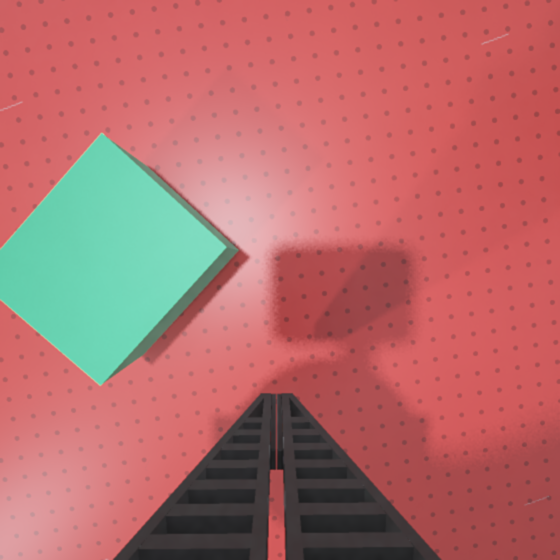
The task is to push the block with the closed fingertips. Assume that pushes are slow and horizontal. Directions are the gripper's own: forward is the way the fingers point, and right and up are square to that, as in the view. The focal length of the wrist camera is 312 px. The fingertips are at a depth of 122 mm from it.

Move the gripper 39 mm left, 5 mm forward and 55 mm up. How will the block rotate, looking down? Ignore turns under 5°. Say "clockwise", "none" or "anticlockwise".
anticlockwise

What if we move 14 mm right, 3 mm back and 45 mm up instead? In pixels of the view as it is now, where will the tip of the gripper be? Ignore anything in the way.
(315, 290)

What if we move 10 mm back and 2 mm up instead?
(276, 409)
